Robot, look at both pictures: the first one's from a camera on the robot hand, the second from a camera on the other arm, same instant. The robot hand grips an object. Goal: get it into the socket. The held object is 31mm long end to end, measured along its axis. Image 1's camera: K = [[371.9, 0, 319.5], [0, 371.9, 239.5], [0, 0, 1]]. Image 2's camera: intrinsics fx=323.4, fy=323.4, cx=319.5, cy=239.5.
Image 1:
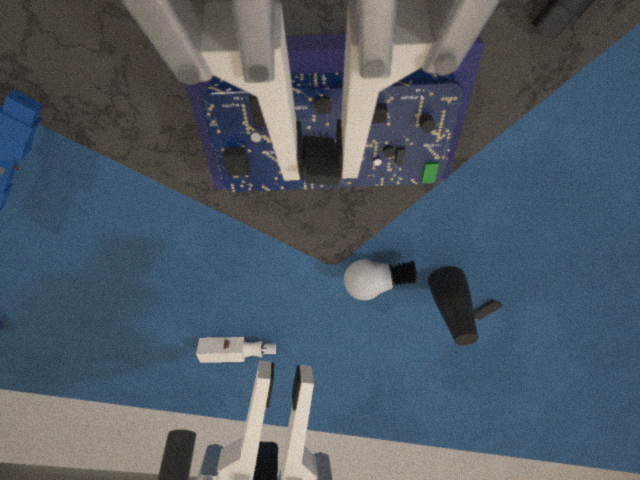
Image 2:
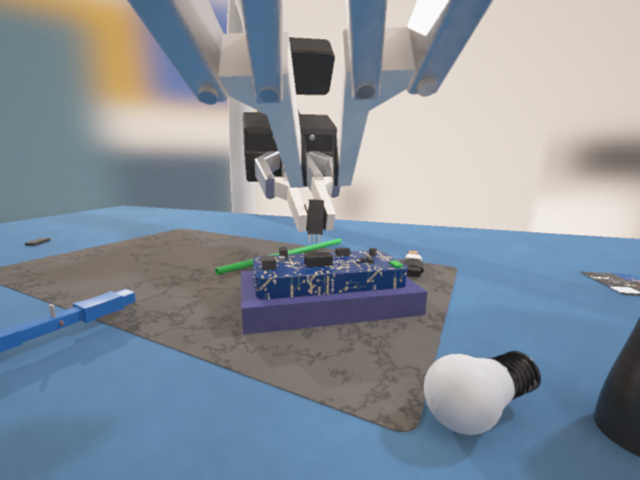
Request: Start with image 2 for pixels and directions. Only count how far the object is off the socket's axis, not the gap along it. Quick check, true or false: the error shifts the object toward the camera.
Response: False

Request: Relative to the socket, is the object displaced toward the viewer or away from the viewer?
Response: Away from the viewer

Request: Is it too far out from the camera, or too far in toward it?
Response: Too far out from the camera, 17 mm.

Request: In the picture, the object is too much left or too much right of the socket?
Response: Too much left

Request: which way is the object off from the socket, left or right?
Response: left

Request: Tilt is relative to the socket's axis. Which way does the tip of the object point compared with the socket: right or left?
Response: Left

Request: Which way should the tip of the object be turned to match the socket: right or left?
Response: Right

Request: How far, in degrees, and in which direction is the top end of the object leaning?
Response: 2° to the right

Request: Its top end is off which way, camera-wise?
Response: Away from the camera.

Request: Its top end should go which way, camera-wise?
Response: Toward the camera.
